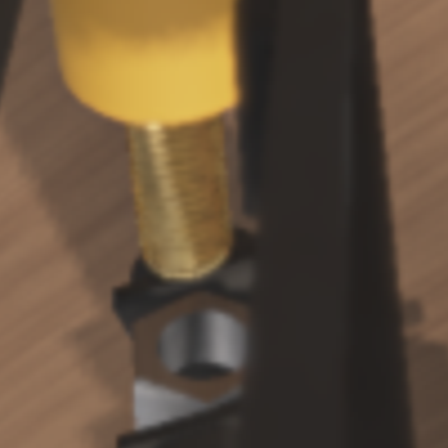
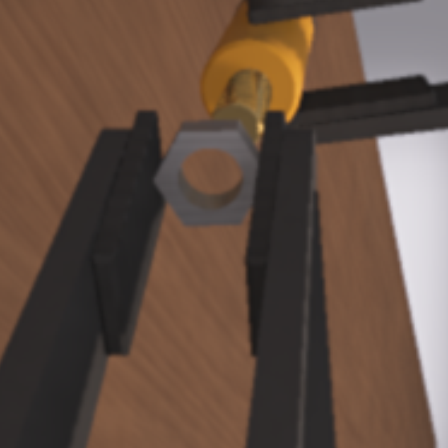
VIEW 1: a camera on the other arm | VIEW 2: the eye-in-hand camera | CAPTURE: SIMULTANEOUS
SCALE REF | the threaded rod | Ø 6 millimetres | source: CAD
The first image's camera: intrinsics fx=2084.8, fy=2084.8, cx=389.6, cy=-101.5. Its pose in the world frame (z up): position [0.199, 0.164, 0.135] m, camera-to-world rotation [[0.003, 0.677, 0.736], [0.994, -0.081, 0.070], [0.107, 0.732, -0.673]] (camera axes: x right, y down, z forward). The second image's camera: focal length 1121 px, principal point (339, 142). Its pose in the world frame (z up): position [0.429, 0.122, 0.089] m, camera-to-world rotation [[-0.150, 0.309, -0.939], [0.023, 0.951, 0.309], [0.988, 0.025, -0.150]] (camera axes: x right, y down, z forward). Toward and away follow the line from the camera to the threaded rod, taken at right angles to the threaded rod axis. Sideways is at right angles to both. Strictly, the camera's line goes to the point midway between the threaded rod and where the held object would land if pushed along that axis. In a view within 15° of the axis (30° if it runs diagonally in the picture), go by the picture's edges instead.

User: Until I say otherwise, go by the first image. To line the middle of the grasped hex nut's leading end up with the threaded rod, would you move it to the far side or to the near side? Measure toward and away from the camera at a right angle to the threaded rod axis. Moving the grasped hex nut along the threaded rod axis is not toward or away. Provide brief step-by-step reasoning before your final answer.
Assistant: The first image: leading end at (203, 345), threaded rod at (185, 244)
The second image: leading end at (213, 165), threaded rod at (235, 128)
Let g be the gap along the axis, d the offset away from the first image's camera, and s the offset to the right in the first image
s ≈ 0.5 mm
In the first image it looks 6.9 mm out along the axis: 0.66 g - 0.75 d = 6.9
In the second image it looks -0.8 mm across the axis (right is positive): -0.94 d + 0.35 s = -0.8
Solving: g = 11.6 mm, d = 1.0 mm
So: near side
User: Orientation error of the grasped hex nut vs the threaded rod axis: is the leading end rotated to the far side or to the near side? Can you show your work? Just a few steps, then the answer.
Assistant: Leading end at (203, 345)
10 mm back along its center line: (206, 442)
If it were straight, that would be at (211, 433)
The difference has a component of 8.2 px to the near side
At about 11.64 px/mm, that's 8.2 / 11.64 = 0.7 mm
Its tail end leans asin(0.7 / 10) = 4° that way, so its leading end points to the far side
So: far side
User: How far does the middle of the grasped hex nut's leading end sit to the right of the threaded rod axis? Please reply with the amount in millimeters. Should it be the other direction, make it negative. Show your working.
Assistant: Leading end at (203, 345), threaded rod at (185, 244)
Gap along the axis ≈ 11.6 mm
Pushed straight on, it lands at (193, 231)
Its miss has a component of 8.2 px right
Scale that way ≈ 15.53 px/mm
Offset = 8.2 / 15.53 = 0.5 mm
So: 0.5
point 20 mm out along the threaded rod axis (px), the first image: (203, 432)
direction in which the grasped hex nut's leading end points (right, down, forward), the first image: [0.03, -0.82, -0.58]
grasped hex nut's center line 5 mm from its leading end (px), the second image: (210, 178)
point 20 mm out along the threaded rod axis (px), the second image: (212, 187)
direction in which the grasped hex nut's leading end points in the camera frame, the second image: [-0.05, -0.25, 0.97]
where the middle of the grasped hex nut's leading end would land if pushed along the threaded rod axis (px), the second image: (226, 132)
